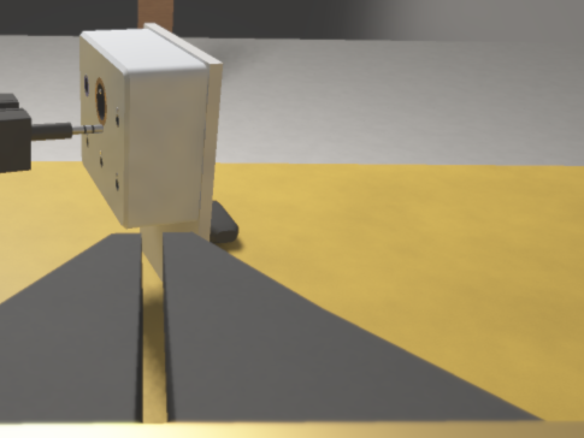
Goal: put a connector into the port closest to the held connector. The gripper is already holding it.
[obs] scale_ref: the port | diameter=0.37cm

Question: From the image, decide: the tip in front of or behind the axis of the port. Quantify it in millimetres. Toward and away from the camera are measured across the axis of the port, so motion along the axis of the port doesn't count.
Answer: Behind, 2 mm
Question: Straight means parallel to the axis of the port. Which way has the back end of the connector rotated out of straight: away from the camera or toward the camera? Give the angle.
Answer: Toward the camera, 6°
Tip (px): (102, 128)
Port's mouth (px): (117, 120)
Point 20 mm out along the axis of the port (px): (70, 124)
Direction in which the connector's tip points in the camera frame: [0.93, -0.12, 0.36]
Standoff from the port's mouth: 6 mm
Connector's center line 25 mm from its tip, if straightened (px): (42, 133)
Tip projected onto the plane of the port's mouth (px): (116, 127)
